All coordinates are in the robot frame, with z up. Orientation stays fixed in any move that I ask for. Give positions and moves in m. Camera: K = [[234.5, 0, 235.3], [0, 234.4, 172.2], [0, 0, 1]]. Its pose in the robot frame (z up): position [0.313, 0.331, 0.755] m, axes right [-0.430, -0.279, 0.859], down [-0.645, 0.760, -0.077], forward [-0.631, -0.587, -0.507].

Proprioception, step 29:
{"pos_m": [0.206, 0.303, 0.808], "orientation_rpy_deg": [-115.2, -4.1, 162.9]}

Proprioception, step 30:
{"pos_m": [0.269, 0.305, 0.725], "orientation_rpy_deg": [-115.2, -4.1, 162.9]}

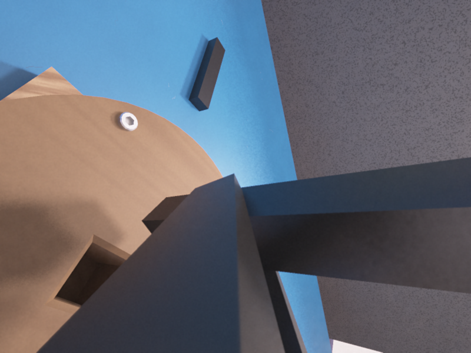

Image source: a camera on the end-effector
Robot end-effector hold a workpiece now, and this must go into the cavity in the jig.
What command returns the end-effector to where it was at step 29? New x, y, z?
[0.206, 0.303, 0.808]

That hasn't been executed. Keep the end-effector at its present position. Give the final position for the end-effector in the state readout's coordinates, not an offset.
[0.269, 0.305, 0.725]

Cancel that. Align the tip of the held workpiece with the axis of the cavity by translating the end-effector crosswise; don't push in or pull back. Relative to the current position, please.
[-0.001, 0.018, 0.000]
